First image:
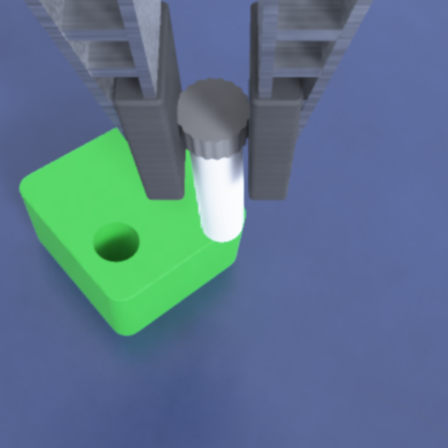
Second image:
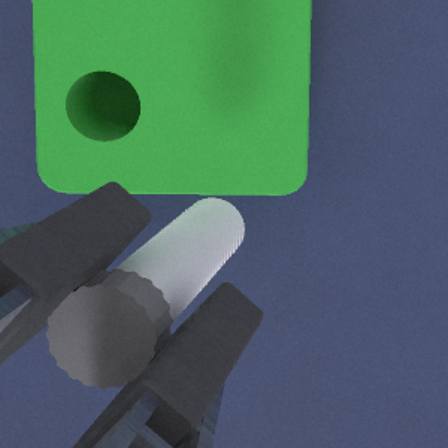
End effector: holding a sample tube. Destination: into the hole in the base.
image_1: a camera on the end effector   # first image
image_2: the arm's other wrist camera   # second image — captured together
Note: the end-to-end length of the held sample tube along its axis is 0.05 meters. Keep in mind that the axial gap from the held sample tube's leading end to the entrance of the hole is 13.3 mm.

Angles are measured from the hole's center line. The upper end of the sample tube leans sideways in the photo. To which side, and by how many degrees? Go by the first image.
Left, 7.4°
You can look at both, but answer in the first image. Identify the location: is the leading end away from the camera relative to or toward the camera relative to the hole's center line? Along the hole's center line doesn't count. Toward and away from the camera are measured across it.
Toward
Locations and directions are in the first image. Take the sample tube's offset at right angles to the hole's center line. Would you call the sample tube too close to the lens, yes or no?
Yes
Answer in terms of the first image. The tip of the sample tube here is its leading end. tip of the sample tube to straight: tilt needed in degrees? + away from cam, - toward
-8.2°
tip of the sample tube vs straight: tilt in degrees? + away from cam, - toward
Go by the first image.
+8.2°
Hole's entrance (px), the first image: [116, 241]
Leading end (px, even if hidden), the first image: [222, 224]
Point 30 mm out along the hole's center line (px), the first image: [106, 176]
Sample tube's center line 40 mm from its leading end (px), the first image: [215, 139]
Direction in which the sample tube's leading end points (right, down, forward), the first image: [0.00, 0.29, 0.96]
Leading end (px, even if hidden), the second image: [215, 226]
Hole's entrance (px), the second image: [103, 106]
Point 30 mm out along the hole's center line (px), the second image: [61, 130]
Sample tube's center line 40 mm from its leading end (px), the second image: [130, 308]
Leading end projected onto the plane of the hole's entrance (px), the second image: [221, 208]
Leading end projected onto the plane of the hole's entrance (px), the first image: [217, 249]
